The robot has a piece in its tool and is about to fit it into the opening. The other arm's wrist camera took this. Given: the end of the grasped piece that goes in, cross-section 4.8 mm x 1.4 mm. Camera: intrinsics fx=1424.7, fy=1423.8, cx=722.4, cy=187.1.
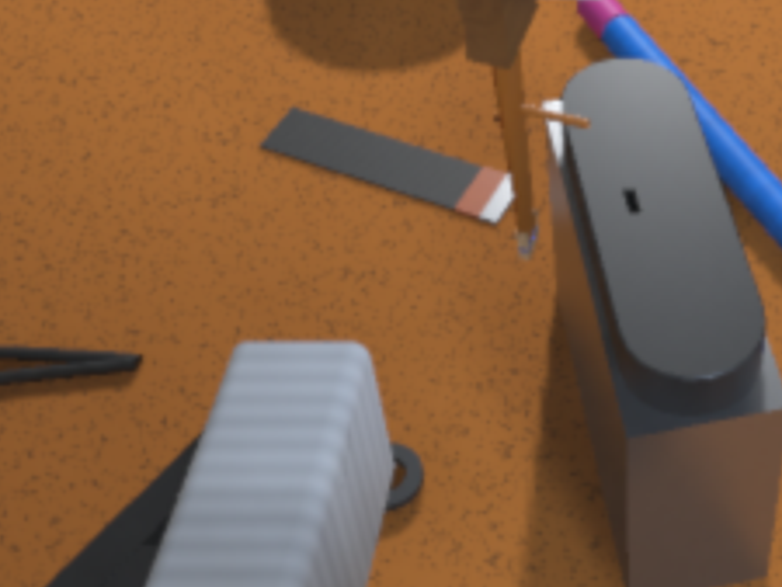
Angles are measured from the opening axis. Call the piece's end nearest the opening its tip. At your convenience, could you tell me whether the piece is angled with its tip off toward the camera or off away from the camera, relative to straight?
Away
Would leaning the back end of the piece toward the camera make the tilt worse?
Yes
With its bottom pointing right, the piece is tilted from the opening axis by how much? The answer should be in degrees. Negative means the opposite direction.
+1
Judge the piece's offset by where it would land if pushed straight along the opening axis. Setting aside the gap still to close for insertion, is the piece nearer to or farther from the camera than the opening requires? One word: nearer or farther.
nearer
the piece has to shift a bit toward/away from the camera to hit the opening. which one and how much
away, 14 mm
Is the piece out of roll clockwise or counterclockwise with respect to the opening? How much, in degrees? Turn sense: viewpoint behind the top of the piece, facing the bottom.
Hard to tell from this view: somewhere between 54 degrees clockwise and 17 degrees clockwise. I'd look again from closer, or from another side.
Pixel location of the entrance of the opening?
(631, 201)
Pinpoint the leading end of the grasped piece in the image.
(529, 250)
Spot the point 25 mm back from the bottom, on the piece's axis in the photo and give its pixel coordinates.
(517, 151)
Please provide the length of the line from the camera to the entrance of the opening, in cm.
22.9 cm
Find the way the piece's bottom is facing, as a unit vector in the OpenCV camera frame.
[-0.04, 0.57, 0.82]
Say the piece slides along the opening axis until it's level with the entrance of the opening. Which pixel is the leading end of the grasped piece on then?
(531, 272)
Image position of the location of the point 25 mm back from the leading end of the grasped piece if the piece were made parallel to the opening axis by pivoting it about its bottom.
(519, 132)
